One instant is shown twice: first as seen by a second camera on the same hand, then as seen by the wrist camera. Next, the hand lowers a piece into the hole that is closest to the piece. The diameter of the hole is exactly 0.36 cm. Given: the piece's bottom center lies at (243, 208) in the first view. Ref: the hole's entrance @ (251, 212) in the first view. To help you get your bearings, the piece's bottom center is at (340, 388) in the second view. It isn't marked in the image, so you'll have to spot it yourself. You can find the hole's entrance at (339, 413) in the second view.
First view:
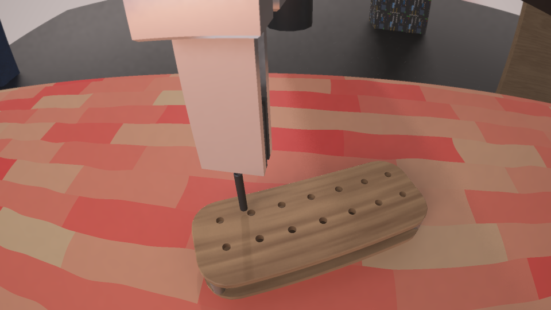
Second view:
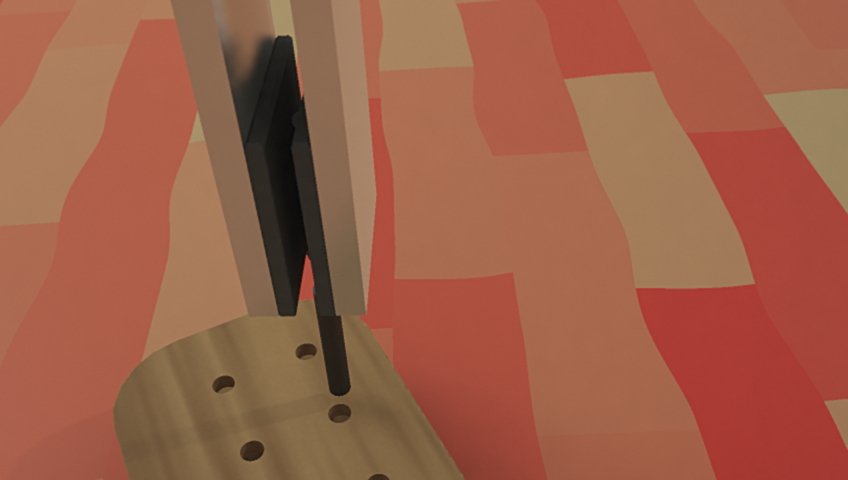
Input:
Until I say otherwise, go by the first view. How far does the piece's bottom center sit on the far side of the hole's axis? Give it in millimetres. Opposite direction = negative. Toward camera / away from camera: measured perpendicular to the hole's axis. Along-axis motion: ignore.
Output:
1.2

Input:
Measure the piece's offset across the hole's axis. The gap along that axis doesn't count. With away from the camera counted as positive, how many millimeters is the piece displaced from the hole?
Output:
1.2 mm
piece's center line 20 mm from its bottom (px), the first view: (238, 177)
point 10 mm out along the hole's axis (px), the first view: (249, 198)
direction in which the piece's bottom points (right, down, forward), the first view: [0.03, 0.74, 0.67]
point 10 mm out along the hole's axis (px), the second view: (333, 372)
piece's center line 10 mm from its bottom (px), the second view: (333, 346)
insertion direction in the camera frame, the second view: [0.03, 0.74, 0.67]
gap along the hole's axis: 2.1 mm
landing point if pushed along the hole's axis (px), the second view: (341, 397)
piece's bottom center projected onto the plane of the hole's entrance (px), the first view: (244, 211)

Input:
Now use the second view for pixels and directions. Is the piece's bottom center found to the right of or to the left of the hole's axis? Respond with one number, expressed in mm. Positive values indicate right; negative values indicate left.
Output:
0.7

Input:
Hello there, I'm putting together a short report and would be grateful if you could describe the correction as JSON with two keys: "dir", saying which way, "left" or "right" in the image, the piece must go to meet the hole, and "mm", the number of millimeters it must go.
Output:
{"dir": "left", "mm": 0.7}
